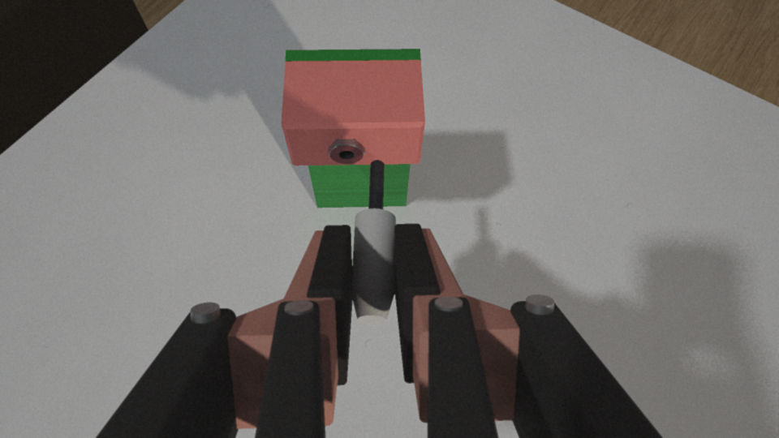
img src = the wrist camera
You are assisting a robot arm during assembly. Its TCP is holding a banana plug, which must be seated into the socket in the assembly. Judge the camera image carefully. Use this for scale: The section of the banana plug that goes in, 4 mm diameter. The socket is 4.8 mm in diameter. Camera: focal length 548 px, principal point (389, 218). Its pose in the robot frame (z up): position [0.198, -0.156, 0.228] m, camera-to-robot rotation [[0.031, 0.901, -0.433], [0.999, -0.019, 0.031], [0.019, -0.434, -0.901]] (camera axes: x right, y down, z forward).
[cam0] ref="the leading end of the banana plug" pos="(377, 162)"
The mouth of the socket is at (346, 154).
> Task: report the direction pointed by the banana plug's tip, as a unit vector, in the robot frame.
[-1.00, 0.05, -0.04]

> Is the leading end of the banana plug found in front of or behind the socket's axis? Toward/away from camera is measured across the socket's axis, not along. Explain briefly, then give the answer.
Tip at (377, 162), socket at (346, 154)
Gap along the axis ≈ 7.9 mm
Pushed straight in, it lands at (376, 139)
Its miss has a component of 15.5 px toward the viewer
Scale that way ≈ 1.87 px/mm
Offset = 15.5 / 1.87 = 8.3 mm
Final answer: In front

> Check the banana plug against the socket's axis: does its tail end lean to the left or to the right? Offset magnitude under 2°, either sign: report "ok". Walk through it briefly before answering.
Tip at (377, 162)
30 mm back along its center line: (374, 259)
If it were straight, that would be at (379, 261)
The difference has a component of 6.0 px to the left
At about 3.88 px/mm, that's 6.0 / 3.88 = 1.5 mm
Its tail end leans asin(1.5 / 30) = 3° that way, so its tip points to the right
Final answer: Left

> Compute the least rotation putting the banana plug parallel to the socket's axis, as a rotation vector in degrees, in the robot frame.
[0, 3, 3]

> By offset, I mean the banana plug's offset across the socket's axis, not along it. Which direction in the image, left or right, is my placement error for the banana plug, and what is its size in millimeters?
Right, 9.0 mm

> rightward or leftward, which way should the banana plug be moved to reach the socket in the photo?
leftward

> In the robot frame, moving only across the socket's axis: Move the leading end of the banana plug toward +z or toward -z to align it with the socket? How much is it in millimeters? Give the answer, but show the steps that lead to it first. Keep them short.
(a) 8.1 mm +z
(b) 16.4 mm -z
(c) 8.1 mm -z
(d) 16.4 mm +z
Move to the right ≈ -9.0 mm, along [0.00, 1.00, -0.02]
Move away from the viewer ≈ 8.3 mm, along [0.00, -0.02, -1.00]
z: -9.0 × -0.02 + 8.3 × -1.0 = -8.1 mm
Final answer: c

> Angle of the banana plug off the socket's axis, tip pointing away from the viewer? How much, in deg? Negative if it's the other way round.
2

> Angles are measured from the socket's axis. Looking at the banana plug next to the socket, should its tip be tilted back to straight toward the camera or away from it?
Its tip should be tilted back toward the camera.

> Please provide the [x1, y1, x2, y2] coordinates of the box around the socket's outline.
[338, 150, 354, 159]

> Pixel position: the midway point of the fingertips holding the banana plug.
(373, 261)

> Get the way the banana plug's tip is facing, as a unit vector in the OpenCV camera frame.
[0.02, -0.88, 0.47]

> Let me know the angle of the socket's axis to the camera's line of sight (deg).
58°

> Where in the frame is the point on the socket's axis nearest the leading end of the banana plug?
(346, 177)
